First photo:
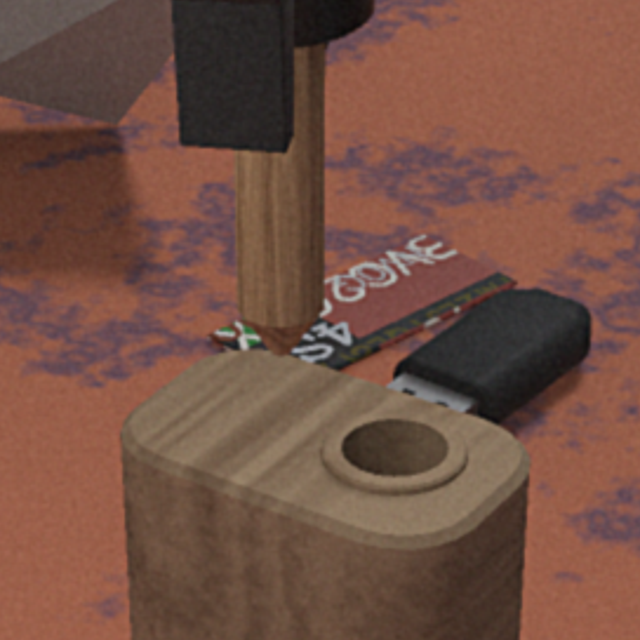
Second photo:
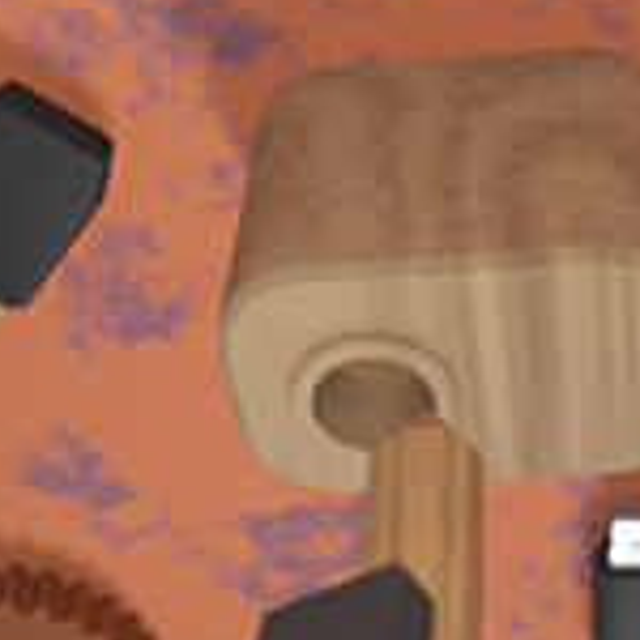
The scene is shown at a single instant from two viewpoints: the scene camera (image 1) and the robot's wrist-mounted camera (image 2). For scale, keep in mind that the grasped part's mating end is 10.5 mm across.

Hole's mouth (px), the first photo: (394, 447)
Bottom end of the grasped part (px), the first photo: (281, 351)
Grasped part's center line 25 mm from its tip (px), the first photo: (279, 162)
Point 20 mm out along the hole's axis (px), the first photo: (397, 309)
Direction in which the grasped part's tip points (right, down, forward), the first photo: [0.02, 0.80, 0.60]
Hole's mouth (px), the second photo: (374, 406)
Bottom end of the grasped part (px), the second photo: (428, 422)
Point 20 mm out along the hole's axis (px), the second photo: (363, 540)
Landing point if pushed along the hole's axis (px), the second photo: (434, 301)
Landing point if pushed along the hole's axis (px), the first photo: (282, 478)

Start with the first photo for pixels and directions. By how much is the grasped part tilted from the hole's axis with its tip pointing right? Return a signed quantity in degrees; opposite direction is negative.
0

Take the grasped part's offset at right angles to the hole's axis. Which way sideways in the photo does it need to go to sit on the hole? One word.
right

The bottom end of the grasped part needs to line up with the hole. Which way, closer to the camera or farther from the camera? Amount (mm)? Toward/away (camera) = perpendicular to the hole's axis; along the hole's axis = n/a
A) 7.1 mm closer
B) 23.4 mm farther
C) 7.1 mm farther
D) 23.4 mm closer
C

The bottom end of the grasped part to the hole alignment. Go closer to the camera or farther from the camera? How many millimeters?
Farther, 7.1 mm
